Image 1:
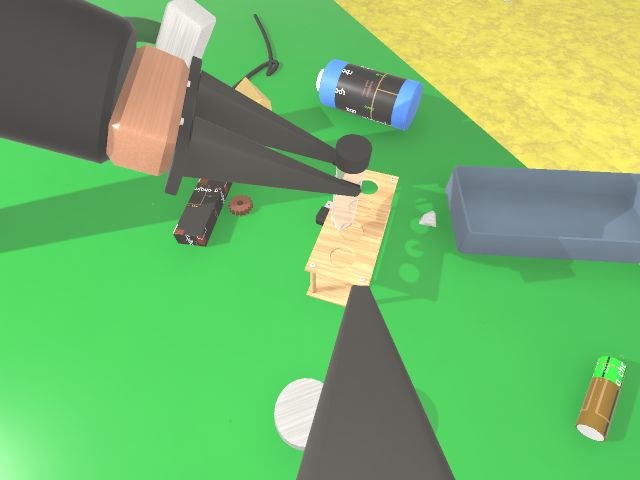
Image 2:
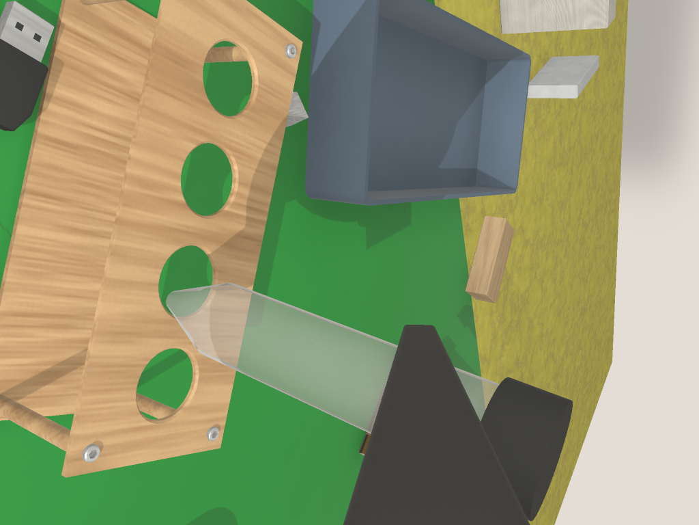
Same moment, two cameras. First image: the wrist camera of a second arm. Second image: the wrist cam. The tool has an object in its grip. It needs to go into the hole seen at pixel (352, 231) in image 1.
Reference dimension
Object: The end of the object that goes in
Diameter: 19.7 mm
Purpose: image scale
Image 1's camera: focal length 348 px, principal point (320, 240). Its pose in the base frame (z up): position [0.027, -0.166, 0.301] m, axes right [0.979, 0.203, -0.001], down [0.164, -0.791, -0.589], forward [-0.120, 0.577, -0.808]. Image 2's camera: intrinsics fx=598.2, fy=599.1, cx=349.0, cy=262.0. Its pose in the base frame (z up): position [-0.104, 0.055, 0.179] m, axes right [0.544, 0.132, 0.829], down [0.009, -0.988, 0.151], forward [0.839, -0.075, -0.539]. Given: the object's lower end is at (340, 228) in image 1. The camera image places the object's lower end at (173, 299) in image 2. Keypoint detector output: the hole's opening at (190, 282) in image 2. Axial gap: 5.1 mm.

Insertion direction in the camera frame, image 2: [-0.83, -0.15, 0.54]
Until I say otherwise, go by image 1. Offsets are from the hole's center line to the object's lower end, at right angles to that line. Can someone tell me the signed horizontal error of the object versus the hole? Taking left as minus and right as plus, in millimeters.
-10.3 mm
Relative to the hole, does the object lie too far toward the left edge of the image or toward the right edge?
It lies too far toward the left edge.
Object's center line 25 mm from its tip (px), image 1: (343, 213)
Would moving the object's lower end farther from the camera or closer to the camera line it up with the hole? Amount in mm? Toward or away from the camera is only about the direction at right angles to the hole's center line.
2.9 mm farther
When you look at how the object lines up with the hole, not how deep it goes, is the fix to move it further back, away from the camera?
Yes
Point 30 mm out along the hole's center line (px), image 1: (354, 209)
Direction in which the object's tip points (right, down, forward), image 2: [-0.84, -0.26, 0.48]
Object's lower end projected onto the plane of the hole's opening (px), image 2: (160, 296)
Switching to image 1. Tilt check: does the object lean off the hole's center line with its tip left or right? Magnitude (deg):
3° left
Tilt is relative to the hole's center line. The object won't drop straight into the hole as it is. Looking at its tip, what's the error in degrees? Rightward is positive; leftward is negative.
-3°
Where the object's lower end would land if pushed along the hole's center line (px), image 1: (340, 232)
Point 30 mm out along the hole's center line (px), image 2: (268, 301)
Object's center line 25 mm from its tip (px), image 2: (242, 328)
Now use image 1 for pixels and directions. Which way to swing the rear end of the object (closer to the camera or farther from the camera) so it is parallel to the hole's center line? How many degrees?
7° farther
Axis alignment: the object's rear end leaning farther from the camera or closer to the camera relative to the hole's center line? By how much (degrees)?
7° closer
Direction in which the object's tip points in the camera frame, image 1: [-0.03, 0.48, 0.87]
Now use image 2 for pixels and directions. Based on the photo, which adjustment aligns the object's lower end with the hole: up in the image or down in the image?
Up
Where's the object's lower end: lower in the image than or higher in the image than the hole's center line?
Lower
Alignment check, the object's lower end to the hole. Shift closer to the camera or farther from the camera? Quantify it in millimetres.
9.0 mm farther
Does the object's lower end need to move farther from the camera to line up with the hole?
Yes
